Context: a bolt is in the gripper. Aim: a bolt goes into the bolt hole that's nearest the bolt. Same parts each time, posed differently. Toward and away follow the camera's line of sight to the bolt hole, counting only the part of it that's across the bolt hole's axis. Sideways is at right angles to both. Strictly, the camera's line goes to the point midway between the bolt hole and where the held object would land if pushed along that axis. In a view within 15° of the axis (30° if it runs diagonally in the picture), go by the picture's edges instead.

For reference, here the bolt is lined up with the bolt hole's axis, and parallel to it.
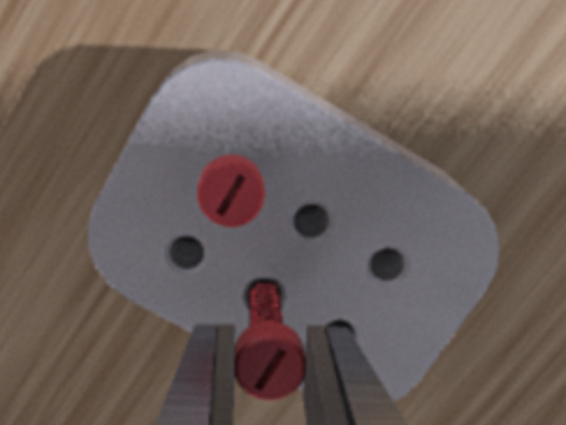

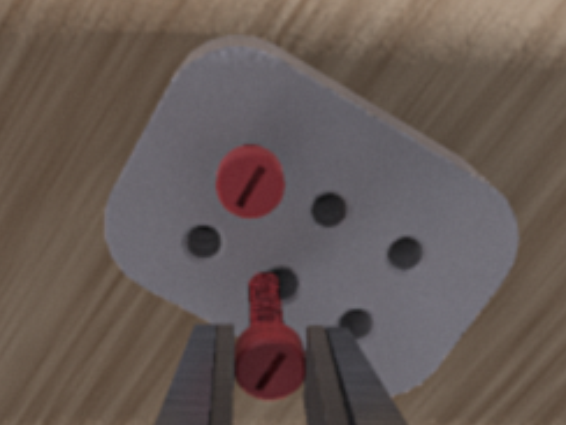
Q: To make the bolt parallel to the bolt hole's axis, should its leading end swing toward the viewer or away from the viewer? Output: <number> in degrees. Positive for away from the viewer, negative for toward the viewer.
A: 3

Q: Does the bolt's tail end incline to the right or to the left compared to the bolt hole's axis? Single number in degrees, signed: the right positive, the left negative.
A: 0

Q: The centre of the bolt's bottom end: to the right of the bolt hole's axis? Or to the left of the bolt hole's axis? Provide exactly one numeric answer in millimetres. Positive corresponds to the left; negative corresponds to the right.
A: 2.8

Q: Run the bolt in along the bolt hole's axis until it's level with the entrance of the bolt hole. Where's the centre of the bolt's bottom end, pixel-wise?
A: [263, 284]

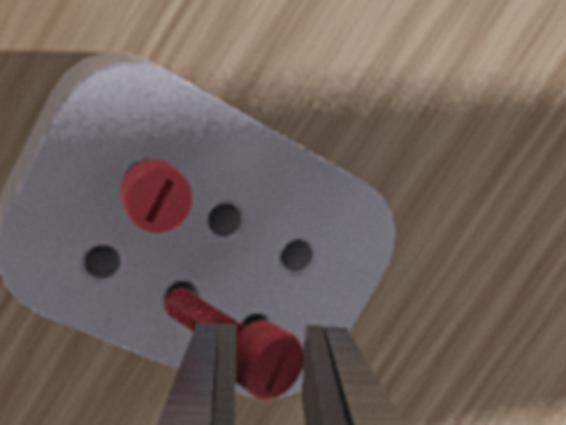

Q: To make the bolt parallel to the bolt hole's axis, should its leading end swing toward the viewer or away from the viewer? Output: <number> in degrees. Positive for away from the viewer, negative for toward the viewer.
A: 9

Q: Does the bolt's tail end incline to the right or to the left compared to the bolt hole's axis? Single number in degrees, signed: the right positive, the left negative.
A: 17

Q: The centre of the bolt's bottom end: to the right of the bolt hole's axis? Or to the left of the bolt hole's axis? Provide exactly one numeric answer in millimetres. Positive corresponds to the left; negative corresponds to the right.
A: 1.0

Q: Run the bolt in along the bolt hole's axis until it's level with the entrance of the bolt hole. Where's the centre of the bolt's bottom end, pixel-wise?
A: [173, 293]

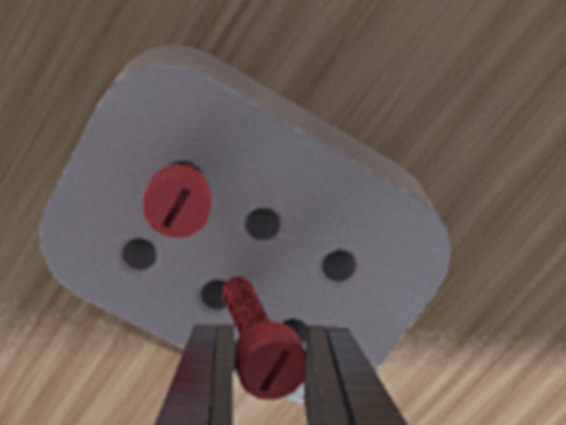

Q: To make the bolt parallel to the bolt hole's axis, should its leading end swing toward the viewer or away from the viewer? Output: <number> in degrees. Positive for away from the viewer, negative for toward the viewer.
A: -2

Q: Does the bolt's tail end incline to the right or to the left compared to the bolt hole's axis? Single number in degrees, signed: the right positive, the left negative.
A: 11

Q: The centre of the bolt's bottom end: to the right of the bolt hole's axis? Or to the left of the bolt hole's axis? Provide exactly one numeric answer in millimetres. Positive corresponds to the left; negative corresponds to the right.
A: -3.1

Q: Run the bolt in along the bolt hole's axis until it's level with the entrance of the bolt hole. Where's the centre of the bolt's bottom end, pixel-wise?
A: [237, 285]
